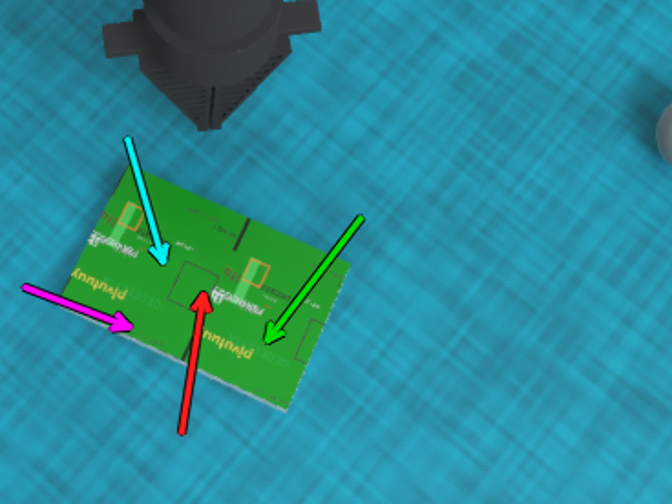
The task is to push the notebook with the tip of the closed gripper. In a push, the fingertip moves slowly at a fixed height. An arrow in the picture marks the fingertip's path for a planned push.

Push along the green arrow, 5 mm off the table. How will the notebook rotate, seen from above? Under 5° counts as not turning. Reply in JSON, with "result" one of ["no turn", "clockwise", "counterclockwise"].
{"result": "clockwise"}
